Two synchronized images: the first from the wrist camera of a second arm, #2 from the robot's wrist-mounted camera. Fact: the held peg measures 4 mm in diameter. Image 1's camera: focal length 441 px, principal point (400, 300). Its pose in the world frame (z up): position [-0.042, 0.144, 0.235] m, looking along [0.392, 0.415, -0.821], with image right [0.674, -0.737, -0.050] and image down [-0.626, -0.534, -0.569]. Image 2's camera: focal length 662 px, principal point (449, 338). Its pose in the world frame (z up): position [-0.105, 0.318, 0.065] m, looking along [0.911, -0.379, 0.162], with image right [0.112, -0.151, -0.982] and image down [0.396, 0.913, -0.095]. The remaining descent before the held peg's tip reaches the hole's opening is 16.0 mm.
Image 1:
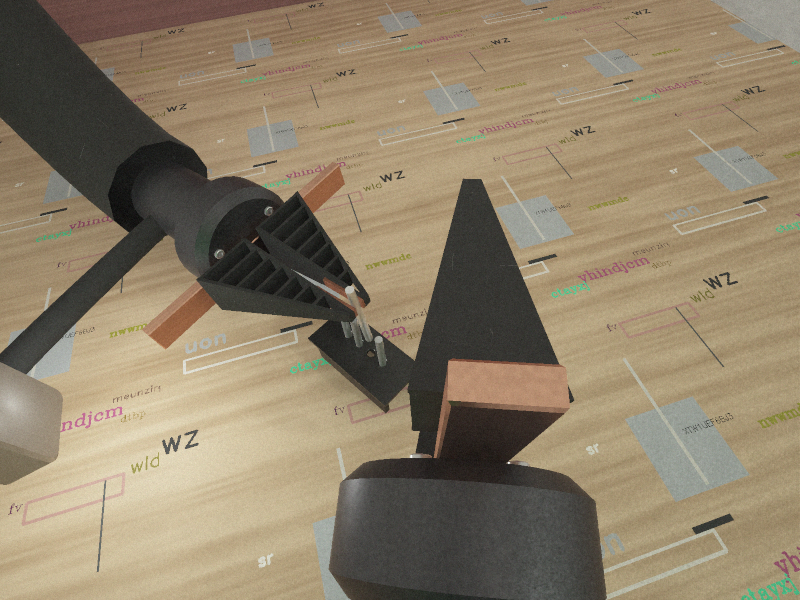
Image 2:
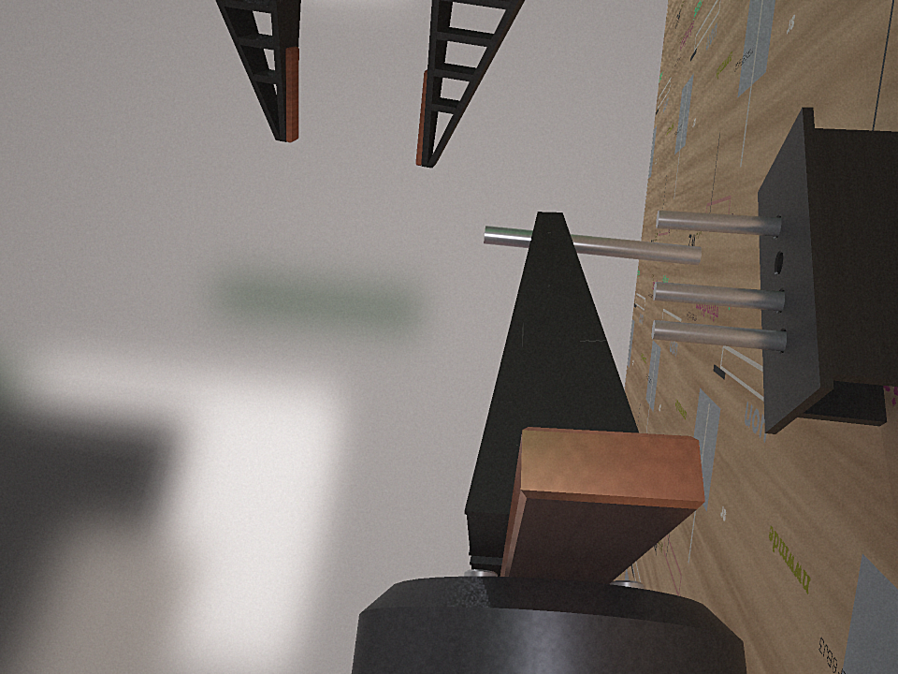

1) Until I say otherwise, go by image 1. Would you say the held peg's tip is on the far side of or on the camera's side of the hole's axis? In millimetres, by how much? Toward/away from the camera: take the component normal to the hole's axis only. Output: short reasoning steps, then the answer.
Image 1: tip at (369, 338), hole at (370, 352)
Image 2: tip at (698, 256), hole at (778, 263)
Let g be the gap along the axis, d the offset away from image 1's camera, and s the offset to the right in image 1
s ≈ 0.7 mm
In image 1 it looks 7.5 mm out along the axis: 0.48 g + 0.88 d = 7.5
In image 2 it looks 15.6 mm out along the axis: 0.96 g + 0.02 d + 0.28 s = 15.6
Solving: g = 16.1 mm, d = -0.2 mm
Final answer: camera's side, 0.2 mm

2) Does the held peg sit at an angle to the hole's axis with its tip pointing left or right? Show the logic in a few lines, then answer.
Tip at (369, 338)
30 mm back along its center line: (357, 308)
If it were straight, that would be at (362, 305)
The difference has a component of 5.4 px left
At about 2.19 px/mm, that's 5.4 / 2.19 = 2.5 mm
Its rear end leans asin(2.5 / 30) = 5° that way, so its tip points right
Final answer: right

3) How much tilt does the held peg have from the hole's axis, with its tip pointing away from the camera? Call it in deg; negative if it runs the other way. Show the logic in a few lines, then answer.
If it were straight, the held peg would be seen about 31° from end-on
It's seen about 29° from end-on
Its rear end leans 31 - 29 = 2° towards the camera, so its tip points away from the camera
Final answer: +2

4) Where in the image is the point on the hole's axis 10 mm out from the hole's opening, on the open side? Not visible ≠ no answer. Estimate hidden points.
(368, 343)

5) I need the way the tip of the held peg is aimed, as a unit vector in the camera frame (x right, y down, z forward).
[0.12, 0.52, 0.84]

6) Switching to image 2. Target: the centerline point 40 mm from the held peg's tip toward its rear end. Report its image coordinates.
(512, 237)

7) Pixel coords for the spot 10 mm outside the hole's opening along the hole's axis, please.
(728, 259)

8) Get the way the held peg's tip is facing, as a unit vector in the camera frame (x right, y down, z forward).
[0.99, 0.11, -0.07]

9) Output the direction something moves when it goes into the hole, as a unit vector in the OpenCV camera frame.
[0.98, 0.10, -0.16]

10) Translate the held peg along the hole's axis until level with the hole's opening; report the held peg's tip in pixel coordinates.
(777, 261)

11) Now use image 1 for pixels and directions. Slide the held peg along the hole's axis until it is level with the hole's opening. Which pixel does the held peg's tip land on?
(372, 352)

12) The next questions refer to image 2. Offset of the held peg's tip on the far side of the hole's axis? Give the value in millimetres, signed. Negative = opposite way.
+0.7

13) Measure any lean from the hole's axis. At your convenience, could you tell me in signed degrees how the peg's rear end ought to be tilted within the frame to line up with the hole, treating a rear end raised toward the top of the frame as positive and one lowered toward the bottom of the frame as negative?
-2°

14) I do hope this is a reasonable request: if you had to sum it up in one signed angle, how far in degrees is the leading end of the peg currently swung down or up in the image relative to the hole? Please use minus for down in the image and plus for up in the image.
-2°
